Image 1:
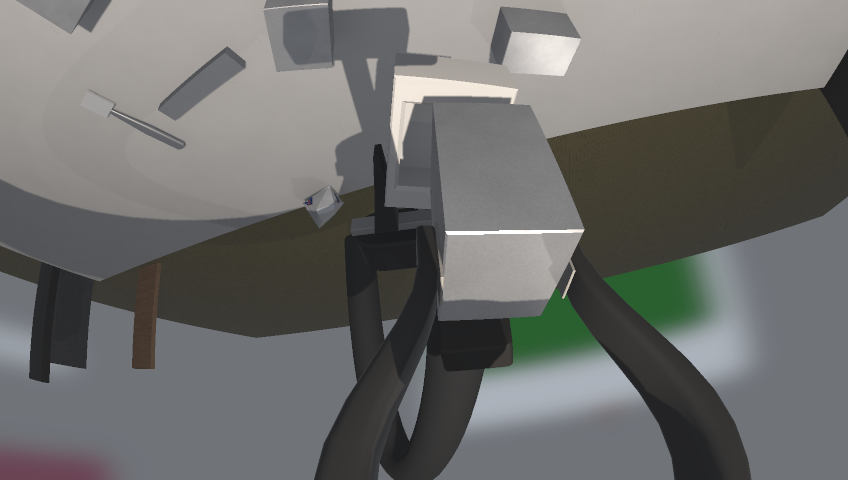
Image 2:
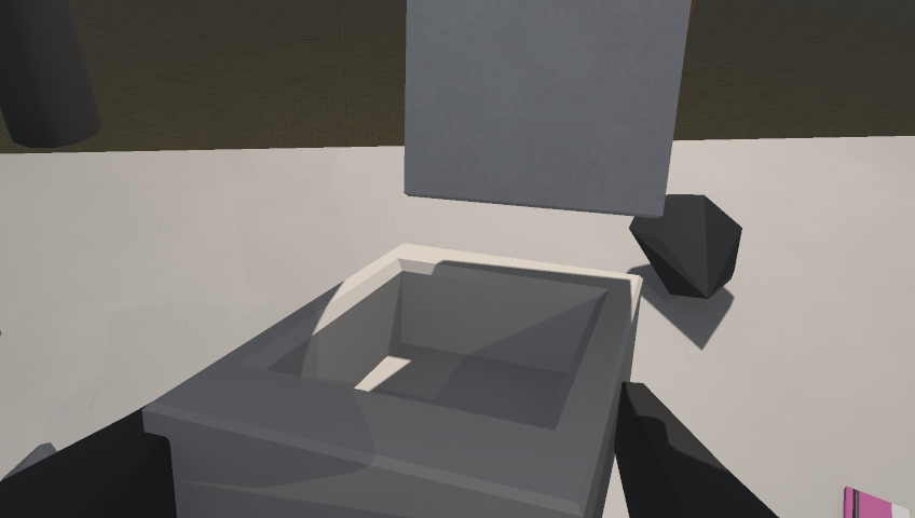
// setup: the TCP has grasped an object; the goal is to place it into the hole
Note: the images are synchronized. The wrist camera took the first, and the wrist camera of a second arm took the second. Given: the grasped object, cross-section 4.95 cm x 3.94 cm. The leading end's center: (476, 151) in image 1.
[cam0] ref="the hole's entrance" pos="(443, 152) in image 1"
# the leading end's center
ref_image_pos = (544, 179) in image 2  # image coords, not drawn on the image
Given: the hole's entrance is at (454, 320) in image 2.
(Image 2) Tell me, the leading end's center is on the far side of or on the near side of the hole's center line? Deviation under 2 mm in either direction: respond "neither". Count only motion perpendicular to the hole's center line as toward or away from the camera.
far side
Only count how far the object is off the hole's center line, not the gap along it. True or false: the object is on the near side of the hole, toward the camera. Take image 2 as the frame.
False
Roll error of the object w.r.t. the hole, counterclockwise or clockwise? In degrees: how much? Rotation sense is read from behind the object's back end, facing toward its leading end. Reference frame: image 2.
counterclockwise, 6 degrees
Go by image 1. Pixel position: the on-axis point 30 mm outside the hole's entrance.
(447, 193)
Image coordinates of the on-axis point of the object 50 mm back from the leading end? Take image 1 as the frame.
(494, 239)
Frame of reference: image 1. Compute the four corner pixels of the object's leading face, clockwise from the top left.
(434, 102), (528, 105), (509, 191), (431, 191)
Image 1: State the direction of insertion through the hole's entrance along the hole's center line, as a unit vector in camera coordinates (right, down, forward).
[-0.03, -0.77, 0.64]
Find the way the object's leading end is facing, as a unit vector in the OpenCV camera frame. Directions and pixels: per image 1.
[-0.03, -0.77, 0.64]
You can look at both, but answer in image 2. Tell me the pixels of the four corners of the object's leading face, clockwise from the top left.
(408, 196), (470, 153), (645, 166), (657, 218)
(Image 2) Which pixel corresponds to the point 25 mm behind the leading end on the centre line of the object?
(555, 38)
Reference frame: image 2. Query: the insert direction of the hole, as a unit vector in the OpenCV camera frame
[-0.04, 0.95, 0.30]
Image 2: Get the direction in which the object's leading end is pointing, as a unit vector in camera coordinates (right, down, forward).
[-0.04, 0.95, 0.30]
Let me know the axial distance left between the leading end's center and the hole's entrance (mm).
23 mm
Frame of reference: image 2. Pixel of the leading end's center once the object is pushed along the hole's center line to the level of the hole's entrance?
(536, 293)
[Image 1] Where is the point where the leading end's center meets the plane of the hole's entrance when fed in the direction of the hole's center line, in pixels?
(469, 123)
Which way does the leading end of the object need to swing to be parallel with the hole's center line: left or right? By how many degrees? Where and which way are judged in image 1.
0 degrees
